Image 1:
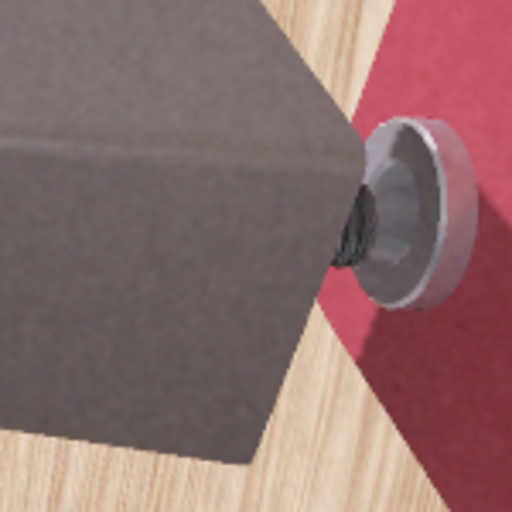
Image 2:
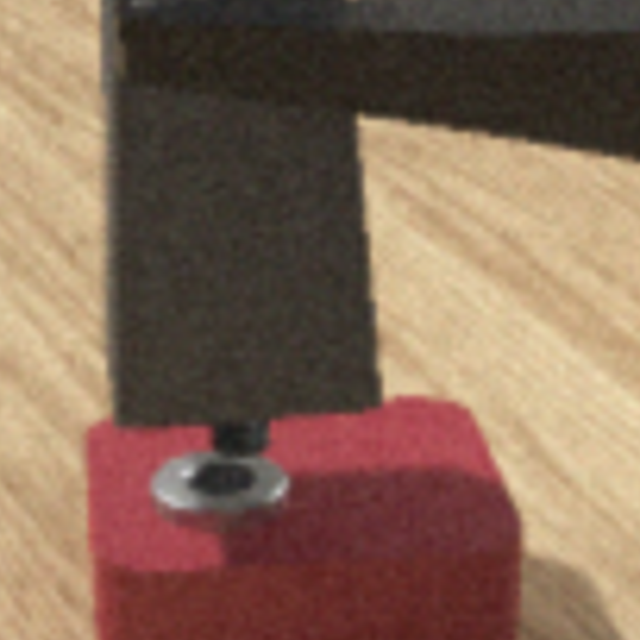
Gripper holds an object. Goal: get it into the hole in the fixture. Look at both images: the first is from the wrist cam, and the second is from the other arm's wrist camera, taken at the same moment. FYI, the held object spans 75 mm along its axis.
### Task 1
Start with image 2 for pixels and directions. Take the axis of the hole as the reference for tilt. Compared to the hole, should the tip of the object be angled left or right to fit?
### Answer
Left.
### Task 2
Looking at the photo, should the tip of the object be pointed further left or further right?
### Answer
It should be pointed further left.
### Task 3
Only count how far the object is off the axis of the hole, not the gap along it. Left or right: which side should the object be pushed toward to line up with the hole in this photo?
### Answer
left
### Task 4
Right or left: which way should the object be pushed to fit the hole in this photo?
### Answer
It should be pushed to the left.
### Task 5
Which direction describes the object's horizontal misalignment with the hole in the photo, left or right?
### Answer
Right
